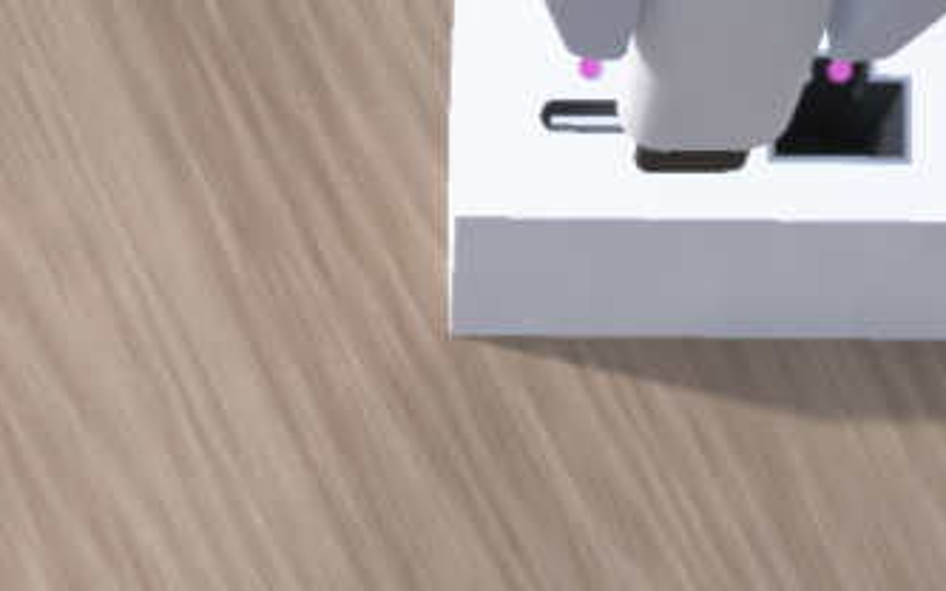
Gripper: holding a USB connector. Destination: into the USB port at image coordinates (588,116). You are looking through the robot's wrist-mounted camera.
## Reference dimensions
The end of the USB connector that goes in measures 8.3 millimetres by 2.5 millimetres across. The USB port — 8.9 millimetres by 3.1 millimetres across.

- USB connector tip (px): (690, 157)
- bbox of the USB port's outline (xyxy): [540, 98, 636, 133]
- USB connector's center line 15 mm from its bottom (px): (721, 45)
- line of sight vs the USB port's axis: 27 degrees
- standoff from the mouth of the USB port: 27.9 mm
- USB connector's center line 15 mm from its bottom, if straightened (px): (732, 45)
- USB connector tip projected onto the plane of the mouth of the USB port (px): (636, 301)
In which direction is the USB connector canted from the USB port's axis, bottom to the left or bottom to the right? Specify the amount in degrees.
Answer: right, 3 degrees
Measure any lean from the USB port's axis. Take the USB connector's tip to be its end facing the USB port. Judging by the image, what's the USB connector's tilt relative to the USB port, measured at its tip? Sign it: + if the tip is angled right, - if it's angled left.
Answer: 3°
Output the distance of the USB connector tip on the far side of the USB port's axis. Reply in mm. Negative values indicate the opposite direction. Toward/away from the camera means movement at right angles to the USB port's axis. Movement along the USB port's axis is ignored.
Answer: -15.2
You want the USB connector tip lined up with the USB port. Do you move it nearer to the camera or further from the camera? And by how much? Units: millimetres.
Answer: further, 15.2 mm
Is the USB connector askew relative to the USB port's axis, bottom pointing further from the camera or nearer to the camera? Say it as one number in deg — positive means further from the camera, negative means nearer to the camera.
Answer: 1
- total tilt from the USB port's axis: 3 degrees
